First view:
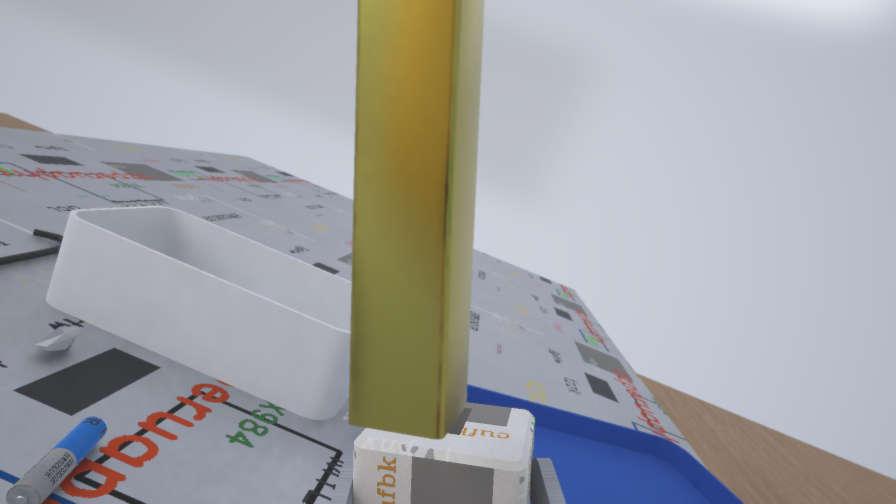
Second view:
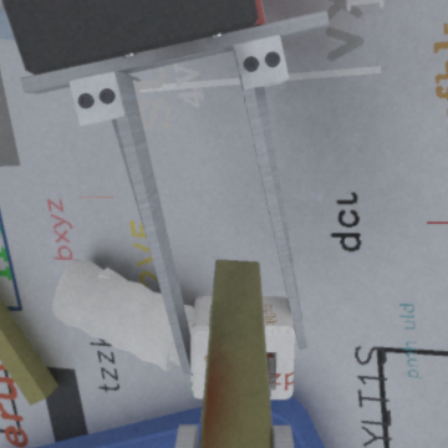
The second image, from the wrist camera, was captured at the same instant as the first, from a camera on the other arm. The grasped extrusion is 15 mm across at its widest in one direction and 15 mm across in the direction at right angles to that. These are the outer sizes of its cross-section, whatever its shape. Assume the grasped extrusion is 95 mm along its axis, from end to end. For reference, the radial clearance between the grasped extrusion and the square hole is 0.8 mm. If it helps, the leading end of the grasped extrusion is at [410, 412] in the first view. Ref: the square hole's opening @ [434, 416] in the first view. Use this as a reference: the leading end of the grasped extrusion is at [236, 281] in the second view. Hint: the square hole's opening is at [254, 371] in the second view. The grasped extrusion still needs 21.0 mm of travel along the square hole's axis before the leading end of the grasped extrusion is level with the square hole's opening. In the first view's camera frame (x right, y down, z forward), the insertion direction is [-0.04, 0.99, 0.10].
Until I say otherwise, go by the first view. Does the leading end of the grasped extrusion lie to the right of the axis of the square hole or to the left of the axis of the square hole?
left
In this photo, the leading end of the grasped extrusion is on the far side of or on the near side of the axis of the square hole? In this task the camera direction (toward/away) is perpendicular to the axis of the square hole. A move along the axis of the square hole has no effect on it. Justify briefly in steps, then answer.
The first view: tip at [410, 412], square hole at [434, 416]
The second view: tip at [236, 281], square hole at [254, 371]
Let g be the gap along the axis, d the offset away from the first view's camera, and s the offset to the right in the first view
s ≈ -4.7 mm
In the first view it looks 0.5 mm out along the axis: 0.92 g + 0.39 d + 0.01 s = 0.5
In the second view it looks -29.1 mm out along the axis: 0.54 g + 0.83 d + 0.17 s = -29.1
Solving: g = 20.8 mm, d = -47.6 mm
Final answer: near side
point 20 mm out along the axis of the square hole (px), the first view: [437, 339]
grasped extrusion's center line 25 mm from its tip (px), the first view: [415, 255]
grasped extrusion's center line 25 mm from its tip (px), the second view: [236, 317]
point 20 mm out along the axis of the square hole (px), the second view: [256, 402]
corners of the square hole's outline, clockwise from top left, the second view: [233, 352], [277, 352], [275, 390], [233, 389]
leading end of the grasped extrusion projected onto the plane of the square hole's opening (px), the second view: [236, 256]
